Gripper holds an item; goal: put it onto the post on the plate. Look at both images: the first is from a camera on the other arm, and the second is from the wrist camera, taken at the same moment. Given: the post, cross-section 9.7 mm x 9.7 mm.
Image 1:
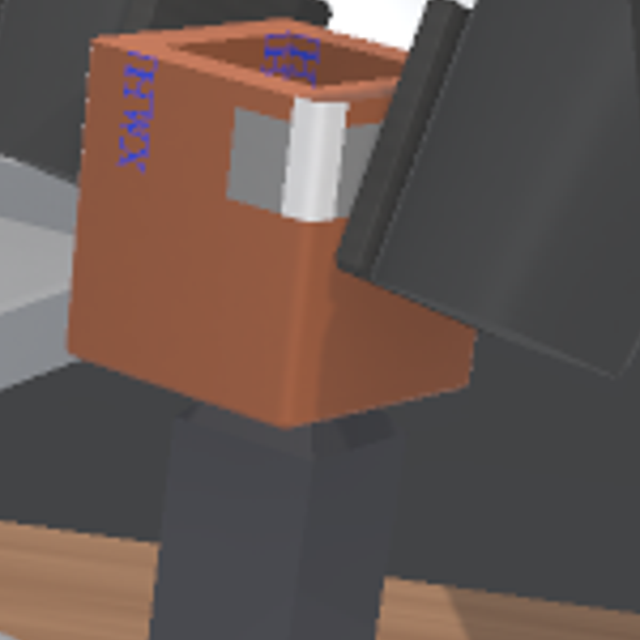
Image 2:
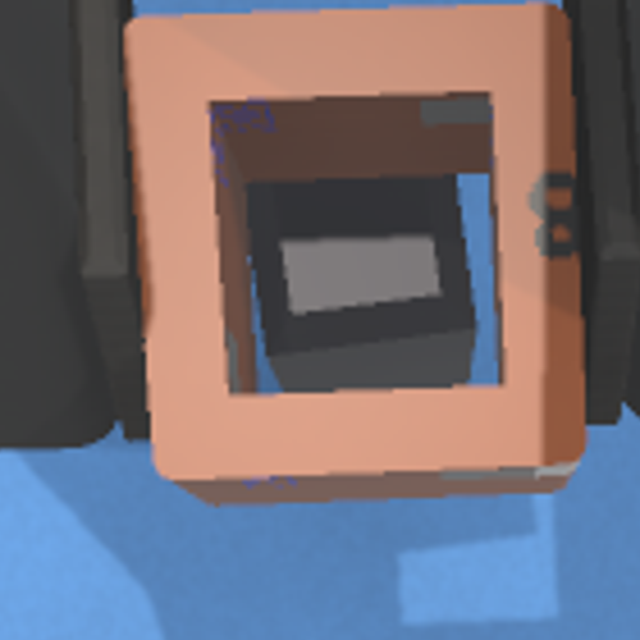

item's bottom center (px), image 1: (267, 370)
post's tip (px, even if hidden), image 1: (295, 398)
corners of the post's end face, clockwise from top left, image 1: (213, 392), (280, 374), (375, 404), (310, 424)
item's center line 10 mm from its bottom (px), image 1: (288, 189)
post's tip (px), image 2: (354, 225)
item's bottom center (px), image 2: (373, 304)
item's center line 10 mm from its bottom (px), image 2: (365, 271)
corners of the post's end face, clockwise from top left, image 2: (268, 156), (418, 136), (440, 293), (292, 313)
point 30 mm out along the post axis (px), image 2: (333, 72)
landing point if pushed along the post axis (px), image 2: (374, 312)
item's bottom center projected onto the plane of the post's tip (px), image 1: (262, 410)

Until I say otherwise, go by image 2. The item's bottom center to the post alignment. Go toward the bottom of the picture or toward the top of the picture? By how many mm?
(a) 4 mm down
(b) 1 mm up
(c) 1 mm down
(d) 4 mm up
d

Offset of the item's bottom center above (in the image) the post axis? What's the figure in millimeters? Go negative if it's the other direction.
-4

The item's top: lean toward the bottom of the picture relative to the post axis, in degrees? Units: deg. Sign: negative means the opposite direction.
0

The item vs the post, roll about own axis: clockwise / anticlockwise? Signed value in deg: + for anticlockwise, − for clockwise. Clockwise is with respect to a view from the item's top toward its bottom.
-5

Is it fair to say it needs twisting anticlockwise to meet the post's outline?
Yes

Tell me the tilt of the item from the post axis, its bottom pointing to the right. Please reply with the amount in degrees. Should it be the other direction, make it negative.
+1

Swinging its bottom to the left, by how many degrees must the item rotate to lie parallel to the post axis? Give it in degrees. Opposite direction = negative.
+1
